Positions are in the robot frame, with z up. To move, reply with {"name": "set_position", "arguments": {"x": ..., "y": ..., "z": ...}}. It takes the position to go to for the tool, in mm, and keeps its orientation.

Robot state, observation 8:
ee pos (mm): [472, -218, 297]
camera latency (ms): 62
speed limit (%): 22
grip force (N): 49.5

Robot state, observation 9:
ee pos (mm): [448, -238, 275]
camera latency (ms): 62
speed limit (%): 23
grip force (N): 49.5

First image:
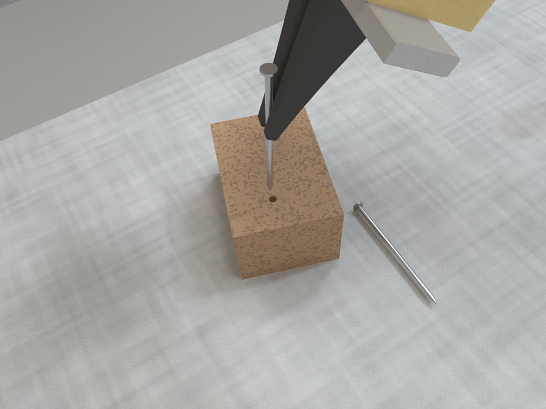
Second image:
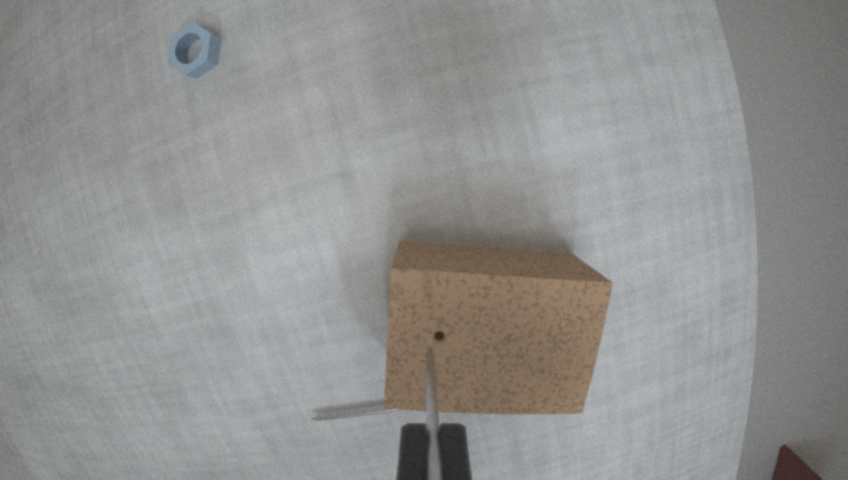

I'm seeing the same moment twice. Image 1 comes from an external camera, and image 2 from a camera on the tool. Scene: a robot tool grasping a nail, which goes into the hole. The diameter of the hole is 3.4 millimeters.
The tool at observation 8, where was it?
[472, -218, 297]

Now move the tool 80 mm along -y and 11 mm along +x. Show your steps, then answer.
Now at [448, -238, 275]
Move by [11, -80, 0]
x: 448 + 11 = 459
y: -238 - 80 = -318
z: 275 + 0 = 275
Final answer: {"name": "set_position", "arguments": {"x": 459, "y": -318, "z": 275}}
